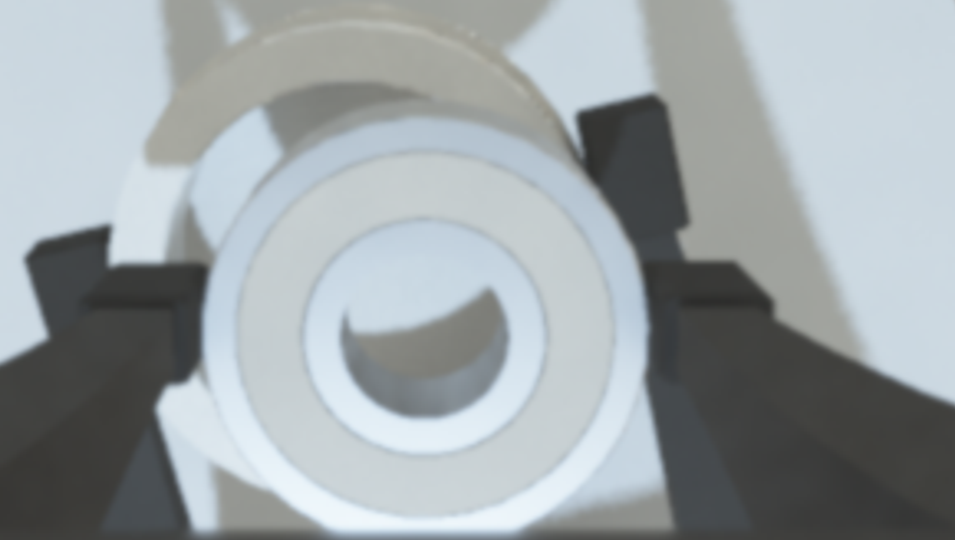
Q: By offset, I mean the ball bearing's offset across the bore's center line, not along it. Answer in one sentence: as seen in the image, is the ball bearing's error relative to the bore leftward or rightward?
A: Its error is rightward.
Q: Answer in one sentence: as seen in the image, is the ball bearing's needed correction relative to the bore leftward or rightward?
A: Its needed correction is leftward.
